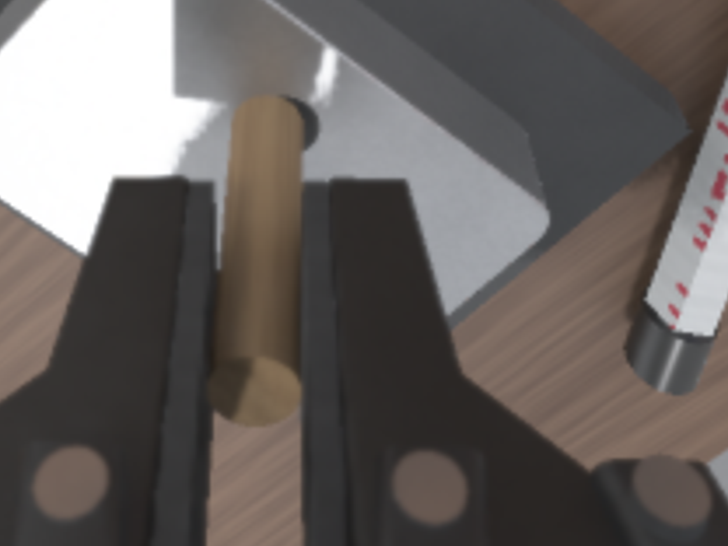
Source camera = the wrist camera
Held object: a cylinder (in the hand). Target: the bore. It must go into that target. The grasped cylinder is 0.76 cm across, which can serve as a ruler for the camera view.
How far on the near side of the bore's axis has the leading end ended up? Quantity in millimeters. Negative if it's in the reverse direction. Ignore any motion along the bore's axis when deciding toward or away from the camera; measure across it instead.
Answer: 0.3
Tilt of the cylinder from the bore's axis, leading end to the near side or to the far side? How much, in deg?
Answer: 0.6° to the near side
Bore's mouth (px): [283, 127]
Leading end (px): [267, 124]
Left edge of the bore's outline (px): [247, 125]
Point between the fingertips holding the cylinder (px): [258, 264]
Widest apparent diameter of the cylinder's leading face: 71 px
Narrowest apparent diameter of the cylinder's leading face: 58 px
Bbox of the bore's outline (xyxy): [247, 96, 320, 156]
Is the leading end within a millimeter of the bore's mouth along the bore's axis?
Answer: Yes
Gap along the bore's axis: 0.2 mm
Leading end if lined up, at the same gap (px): [283, 128]
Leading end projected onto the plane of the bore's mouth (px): [267, 123]
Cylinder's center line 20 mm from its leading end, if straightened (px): [259, 270]
